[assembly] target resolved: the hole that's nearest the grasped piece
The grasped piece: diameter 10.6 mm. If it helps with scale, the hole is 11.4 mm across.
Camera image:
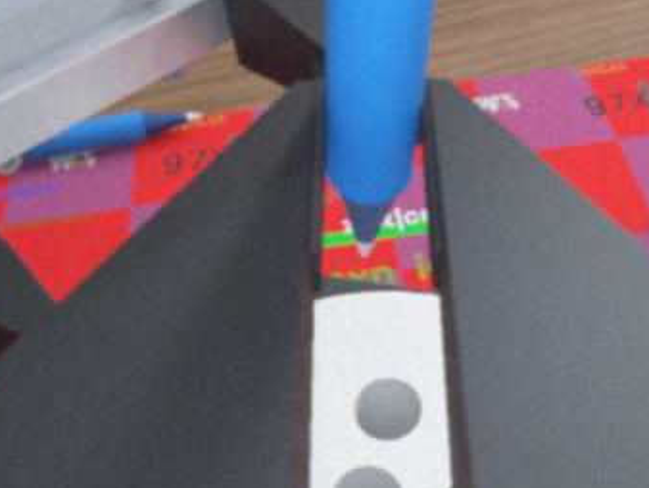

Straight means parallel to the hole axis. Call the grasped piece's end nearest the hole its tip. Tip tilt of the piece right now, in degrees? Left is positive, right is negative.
+4°
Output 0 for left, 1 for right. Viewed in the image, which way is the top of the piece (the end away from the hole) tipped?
1
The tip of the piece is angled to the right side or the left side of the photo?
It is angled to the left side.
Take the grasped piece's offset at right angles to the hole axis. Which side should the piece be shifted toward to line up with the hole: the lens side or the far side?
the lens side
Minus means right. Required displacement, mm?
-1.7 mm
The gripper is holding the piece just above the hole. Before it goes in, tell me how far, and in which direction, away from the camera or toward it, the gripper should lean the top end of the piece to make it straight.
9 degrees, away from the camera
